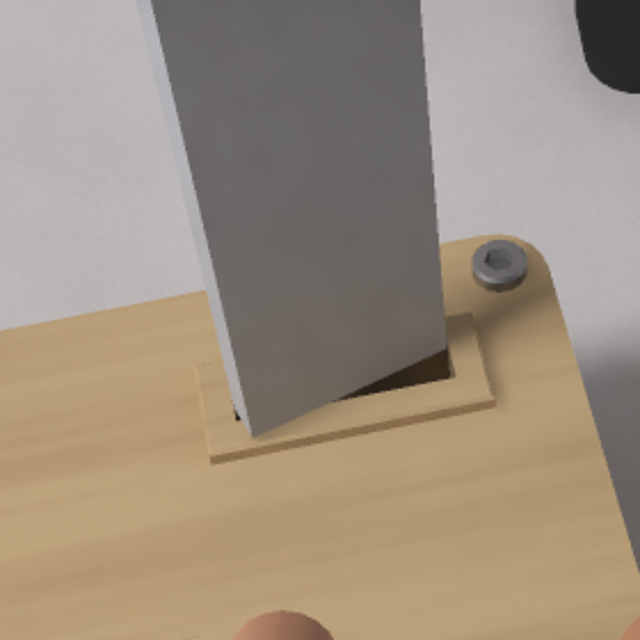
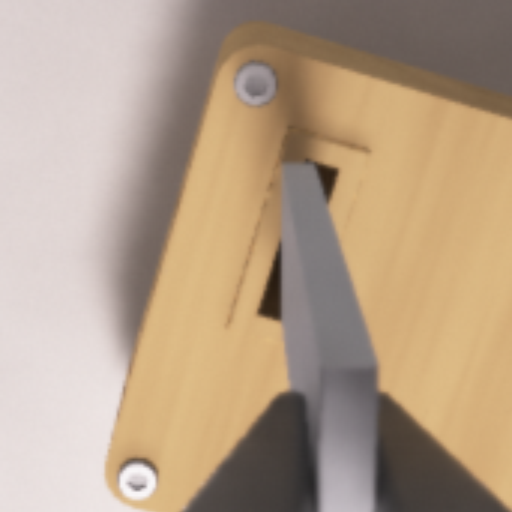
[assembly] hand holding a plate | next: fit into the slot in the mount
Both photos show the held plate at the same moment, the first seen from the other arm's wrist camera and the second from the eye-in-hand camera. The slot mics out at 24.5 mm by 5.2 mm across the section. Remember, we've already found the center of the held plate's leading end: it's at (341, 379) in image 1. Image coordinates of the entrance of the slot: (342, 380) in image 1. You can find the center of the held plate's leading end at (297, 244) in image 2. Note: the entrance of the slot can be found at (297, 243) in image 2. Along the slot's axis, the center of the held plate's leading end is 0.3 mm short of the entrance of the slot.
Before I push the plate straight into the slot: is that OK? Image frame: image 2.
Not yet. Turn the plate 17° clockwise, as seen from its rear end. Then push it straight in.
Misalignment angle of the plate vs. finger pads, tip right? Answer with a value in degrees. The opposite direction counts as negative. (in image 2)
-1
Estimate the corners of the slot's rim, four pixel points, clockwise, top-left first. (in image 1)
(229, 383), (446, 340), (456, 377), (236, 421)
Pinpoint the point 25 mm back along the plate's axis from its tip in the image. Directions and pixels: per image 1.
(317, 226)
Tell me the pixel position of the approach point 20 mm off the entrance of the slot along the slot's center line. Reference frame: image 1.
(321, 261)
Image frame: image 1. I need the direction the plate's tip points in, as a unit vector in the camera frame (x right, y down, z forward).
[0.04, 0.48, 0.88]
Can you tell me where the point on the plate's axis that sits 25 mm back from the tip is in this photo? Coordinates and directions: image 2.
(307, 294)
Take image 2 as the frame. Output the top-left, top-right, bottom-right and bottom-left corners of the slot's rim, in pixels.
(305, 158), (340, 168), (290, 324), (256, 315)
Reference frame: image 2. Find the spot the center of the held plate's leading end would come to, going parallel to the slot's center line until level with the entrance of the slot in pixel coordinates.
(297, 243)
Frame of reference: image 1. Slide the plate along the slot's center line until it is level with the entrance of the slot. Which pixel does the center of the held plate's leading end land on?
(341, 380)
